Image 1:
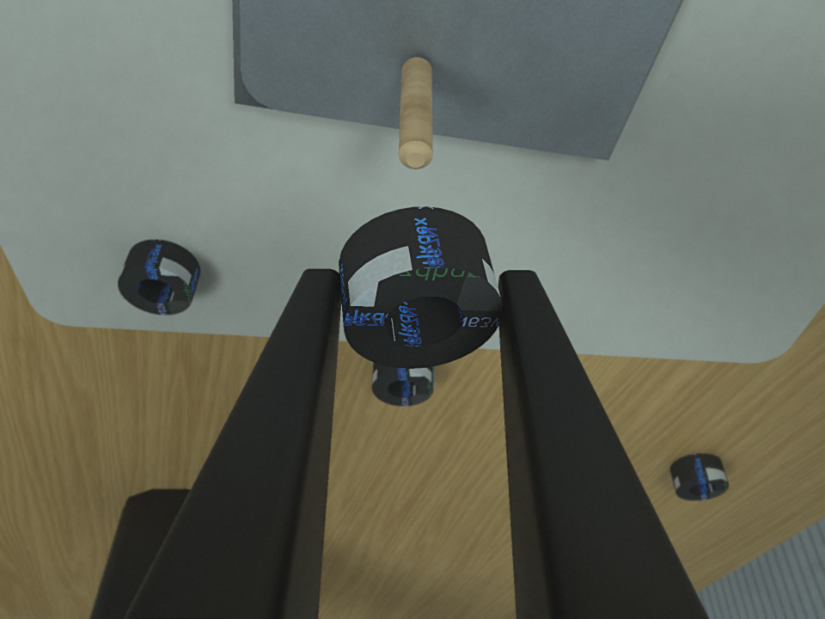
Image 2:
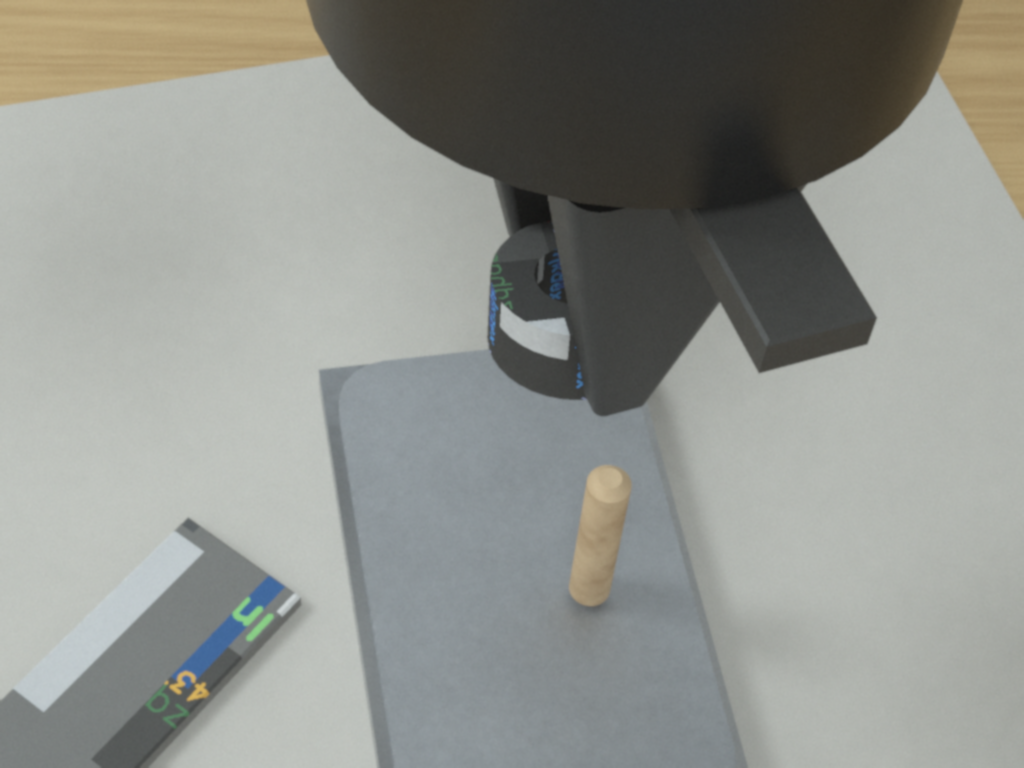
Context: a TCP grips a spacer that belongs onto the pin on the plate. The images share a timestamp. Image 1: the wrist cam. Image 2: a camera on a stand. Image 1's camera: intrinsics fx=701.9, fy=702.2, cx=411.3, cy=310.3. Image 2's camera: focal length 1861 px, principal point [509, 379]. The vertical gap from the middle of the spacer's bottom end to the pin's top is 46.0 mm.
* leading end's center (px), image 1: [413, 261]
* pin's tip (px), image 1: [415, 160]
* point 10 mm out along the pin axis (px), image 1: [415, 187]
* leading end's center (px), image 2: [571, 340]
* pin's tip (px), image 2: [610, 478]
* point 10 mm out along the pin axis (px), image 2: [616, 447]
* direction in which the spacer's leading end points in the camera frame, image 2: [-0.04, 0.70, 0.71]
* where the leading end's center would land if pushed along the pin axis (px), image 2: [549, 495]
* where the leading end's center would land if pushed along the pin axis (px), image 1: [415, 116]

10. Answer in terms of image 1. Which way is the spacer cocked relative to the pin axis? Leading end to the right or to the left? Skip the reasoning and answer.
left

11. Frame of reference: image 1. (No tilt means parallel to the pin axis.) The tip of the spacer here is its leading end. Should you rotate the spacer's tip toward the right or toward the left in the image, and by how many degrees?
Toward the right, 8°

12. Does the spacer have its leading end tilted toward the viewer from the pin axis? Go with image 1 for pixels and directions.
yes

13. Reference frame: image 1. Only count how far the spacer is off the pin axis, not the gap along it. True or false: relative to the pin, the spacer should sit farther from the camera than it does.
True

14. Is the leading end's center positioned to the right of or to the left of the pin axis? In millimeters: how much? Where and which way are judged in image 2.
left, 10 mm

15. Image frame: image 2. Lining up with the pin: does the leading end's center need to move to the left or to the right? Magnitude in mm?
right, 10 mm
